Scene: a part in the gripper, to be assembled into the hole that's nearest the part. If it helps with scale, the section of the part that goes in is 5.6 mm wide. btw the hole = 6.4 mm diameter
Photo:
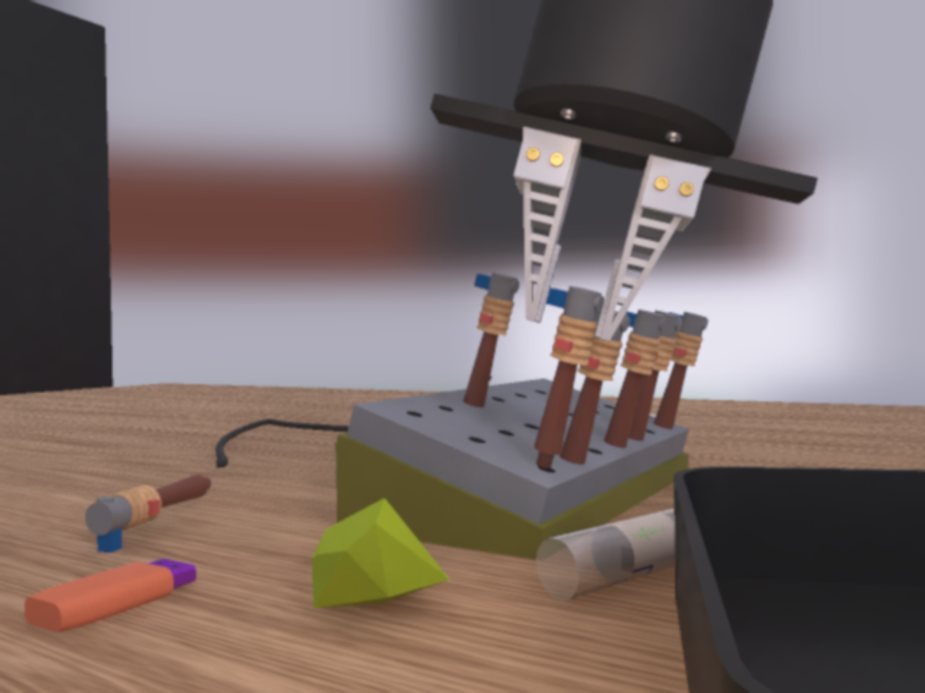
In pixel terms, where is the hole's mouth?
(546, 469)
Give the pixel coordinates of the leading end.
(543, 465)
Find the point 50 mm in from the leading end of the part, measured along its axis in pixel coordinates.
(576, 328)
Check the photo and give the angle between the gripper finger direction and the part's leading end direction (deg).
10 degrees
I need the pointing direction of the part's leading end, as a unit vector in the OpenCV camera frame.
[-0.21, 0.96, 0.16]
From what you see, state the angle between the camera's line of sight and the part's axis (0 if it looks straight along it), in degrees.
73 degrees
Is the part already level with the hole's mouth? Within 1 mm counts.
yes
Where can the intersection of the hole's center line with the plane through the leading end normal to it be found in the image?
(546, 467)
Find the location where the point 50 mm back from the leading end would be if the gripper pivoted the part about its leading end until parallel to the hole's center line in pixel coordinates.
(579, 329)
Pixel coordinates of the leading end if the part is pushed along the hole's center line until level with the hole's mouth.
(543, 467)
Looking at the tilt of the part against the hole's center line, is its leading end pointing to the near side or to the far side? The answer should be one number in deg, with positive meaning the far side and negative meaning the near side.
0
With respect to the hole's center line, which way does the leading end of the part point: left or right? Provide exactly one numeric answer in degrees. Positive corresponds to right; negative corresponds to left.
1
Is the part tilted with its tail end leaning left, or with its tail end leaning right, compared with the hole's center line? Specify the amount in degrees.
left, 1 degree
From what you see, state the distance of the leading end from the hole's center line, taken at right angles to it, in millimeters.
1.9 mm
